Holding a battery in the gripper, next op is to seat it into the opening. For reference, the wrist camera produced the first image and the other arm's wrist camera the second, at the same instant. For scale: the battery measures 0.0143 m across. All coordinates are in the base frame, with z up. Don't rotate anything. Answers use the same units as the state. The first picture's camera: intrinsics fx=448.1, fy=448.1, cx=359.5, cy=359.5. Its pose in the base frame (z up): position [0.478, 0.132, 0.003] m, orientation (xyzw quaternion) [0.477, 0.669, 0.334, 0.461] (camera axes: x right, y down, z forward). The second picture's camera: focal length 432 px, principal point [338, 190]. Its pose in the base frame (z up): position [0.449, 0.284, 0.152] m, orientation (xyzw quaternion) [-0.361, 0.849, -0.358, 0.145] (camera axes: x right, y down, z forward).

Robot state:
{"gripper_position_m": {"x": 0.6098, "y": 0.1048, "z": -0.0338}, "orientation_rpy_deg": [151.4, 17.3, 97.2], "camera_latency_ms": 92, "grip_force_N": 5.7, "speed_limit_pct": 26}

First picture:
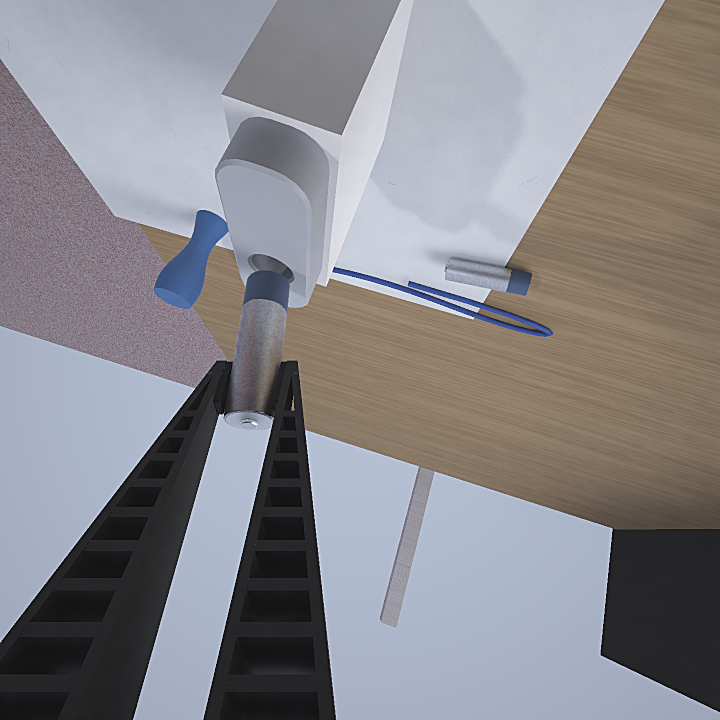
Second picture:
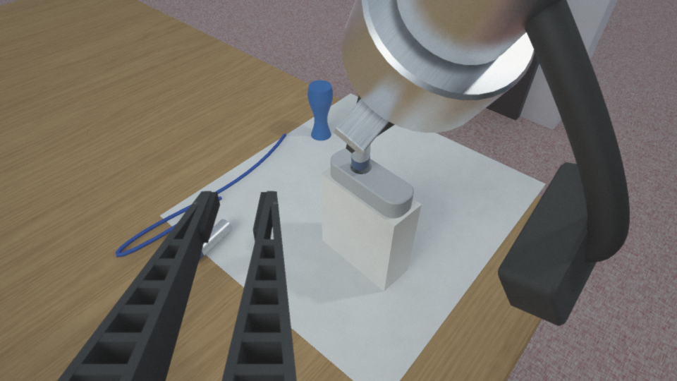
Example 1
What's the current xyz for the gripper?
{"x": 0.6098, "y": 0.1048, "z": -0.0338}
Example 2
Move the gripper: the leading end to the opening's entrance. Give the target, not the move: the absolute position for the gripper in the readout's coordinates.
{"x": 0.6104, "y": 0.1034, "z": -0.0396}
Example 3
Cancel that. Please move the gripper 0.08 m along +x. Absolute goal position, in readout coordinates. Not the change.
{"x": 0.6898, "y": 0.1048, "z": -0.0338}
